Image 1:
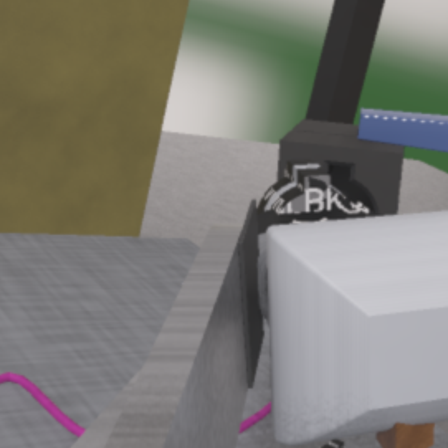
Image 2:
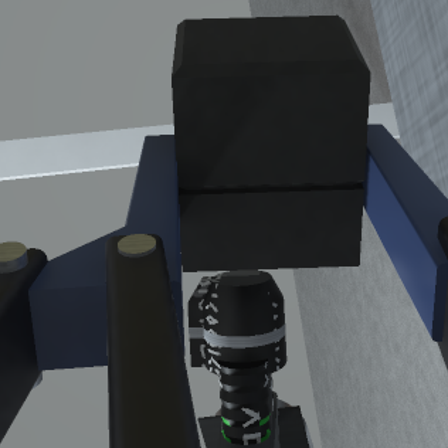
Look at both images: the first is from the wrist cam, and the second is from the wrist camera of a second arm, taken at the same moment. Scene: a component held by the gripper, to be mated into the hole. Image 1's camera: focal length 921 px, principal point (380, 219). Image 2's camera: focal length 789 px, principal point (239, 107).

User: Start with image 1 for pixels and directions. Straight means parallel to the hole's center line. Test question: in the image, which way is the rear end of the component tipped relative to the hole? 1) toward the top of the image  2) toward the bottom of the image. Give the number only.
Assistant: 2

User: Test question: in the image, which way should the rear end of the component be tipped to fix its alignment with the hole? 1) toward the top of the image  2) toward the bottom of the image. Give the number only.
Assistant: 1

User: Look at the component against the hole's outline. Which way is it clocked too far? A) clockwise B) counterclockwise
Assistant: B

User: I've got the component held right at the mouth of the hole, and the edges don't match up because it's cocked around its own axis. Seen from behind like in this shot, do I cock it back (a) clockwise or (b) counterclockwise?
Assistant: a

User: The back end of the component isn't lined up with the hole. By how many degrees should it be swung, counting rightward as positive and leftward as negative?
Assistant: -22°

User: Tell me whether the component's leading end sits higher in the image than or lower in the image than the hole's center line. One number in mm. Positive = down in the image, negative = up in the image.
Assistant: -5.1
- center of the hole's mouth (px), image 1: (334, 219)
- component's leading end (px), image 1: (294, 211)
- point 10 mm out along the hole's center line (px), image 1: (329, 231)
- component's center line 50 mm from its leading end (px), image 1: (380, 307)
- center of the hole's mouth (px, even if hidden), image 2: (266, 228)
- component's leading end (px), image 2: (241, 277)
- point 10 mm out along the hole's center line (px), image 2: (266, 273)
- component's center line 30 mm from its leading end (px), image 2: (249, 425)
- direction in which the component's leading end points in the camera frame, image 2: [-0.05, -1.00, -0.05]
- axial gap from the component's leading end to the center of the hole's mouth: 15.5 mm
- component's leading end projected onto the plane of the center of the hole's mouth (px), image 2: (240, 210)
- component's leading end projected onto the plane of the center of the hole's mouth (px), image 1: (305, 194)

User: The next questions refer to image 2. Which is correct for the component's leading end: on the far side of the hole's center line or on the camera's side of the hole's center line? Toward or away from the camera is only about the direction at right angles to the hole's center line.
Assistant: far side

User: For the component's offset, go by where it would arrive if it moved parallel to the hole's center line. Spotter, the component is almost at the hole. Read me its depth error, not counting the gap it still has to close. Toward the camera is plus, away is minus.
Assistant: -6.1 mm

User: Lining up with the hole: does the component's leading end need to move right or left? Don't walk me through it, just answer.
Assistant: right
